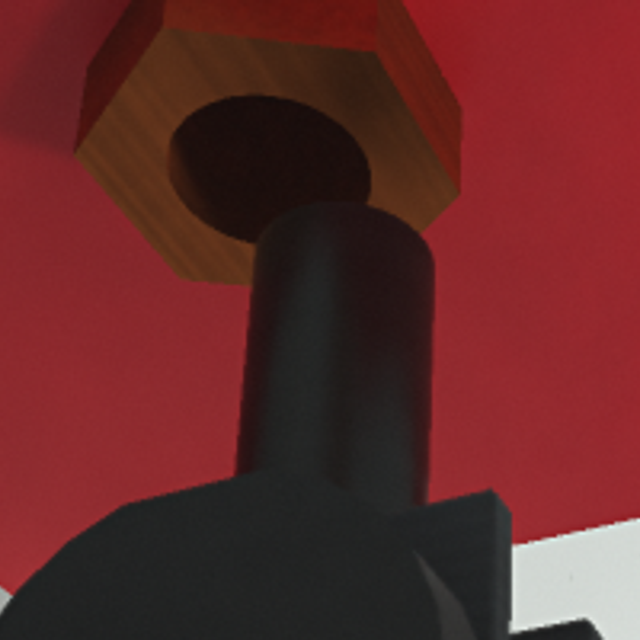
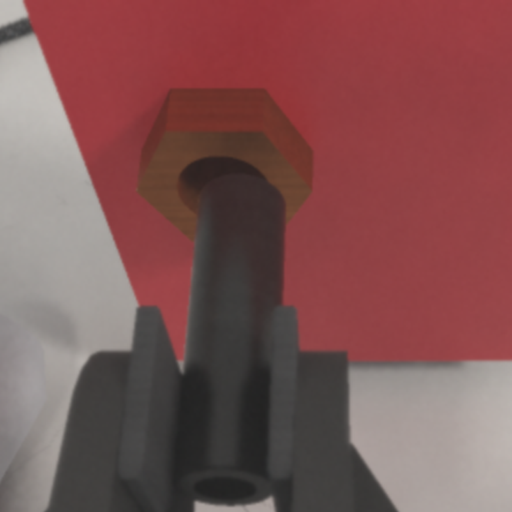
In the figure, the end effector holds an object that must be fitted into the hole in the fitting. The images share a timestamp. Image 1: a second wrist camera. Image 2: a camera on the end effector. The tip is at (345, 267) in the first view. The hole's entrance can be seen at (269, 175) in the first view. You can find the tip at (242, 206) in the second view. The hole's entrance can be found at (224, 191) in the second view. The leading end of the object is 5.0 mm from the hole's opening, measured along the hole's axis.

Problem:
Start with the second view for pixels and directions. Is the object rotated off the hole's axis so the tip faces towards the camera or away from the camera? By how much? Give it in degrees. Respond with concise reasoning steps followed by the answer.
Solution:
If it were straight, the object would be seen about 48° from end-on
It's seen about 48° from end-on
Its back end leans 48 - 48 = 0°
So: 0°
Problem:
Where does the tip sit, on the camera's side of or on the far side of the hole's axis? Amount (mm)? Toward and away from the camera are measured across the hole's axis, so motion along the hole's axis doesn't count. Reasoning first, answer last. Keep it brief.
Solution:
The second view: tip at (242, 206), hole at (224, 191)
The first view: tip at (345, 267), hole at (269, 175)
Let g be the gap along the axis, d the offset away from the second view's camera, and s the offset to the right in the second view
s ≈ 2.0 mm
In the second view it looks 1.2 mm out along the axis: 0.74 g + 0.68 d - 0.01 s = 1.2
In the first view it looks 4.2 mm across the axis (right is positive): -0.91 d + 0.42 s = 4.2
Solving: g = 5.0 mm, d = -3.7 mm
So: 3.7 mm to the camera's side
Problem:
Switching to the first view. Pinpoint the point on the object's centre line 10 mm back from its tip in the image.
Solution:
(335, 429)
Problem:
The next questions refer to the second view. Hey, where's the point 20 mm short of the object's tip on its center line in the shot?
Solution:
(232, 371)
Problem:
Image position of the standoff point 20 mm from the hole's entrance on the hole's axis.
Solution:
(213, 344)
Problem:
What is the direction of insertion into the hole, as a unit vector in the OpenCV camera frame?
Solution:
[0.00, -0.91, 0.42]
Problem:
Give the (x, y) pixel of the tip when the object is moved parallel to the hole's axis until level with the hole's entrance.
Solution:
(244, 169)
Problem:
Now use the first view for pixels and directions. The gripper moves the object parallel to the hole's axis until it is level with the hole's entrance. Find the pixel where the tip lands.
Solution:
(349, 192)
